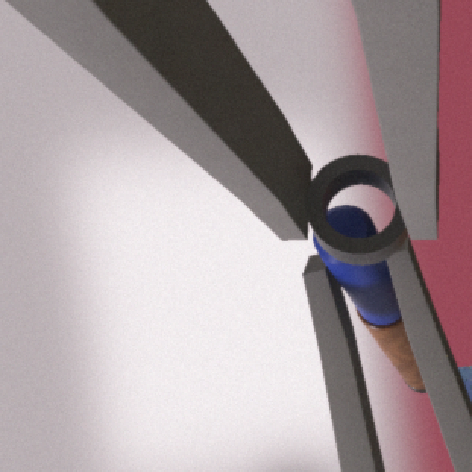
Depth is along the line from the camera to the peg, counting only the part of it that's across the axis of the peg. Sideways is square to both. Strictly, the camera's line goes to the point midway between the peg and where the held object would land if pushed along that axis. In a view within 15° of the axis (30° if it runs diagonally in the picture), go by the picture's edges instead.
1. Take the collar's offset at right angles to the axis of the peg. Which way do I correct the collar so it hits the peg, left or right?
left
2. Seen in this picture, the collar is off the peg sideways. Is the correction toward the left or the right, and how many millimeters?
Toward the left, 5.7 mm
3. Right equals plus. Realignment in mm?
-5.7 mm
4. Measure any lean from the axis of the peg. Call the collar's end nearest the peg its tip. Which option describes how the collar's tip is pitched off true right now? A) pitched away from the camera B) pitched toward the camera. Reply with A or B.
A
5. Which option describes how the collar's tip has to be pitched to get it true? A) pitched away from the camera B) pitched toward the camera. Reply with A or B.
B
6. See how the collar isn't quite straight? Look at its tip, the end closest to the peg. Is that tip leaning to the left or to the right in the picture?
Left
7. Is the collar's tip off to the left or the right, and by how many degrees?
The left, 5°
